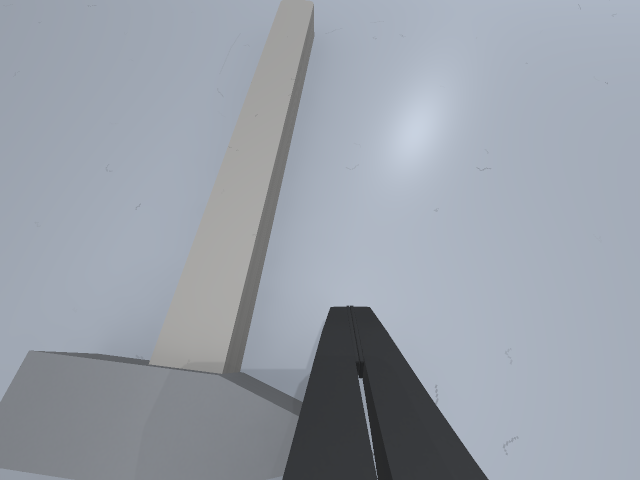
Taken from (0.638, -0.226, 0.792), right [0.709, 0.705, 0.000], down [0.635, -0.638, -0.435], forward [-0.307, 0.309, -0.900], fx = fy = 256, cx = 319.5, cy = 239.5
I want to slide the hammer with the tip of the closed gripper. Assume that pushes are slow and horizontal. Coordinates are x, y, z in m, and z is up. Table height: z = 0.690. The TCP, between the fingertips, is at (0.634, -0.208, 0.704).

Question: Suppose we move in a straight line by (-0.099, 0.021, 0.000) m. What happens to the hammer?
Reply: It slides, and turns counterclockwise by about 20° (seen from above).
